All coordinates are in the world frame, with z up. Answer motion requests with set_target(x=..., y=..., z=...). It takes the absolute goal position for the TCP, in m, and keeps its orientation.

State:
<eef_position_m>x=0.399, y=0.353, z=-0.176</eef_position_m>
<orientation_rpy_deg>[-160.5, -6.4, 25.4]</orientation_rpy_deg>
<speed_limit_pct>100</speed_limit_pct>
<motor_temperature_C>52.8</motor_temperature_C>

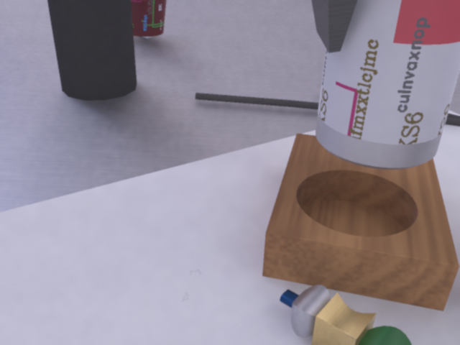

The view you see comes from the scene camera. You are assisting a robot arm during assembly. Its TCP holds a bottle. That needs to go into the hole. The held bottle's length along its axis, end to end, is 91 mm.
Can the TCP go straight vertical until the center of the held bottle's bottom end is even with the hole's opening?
set_target(x=0.399, y=0.353, z=-0.199)
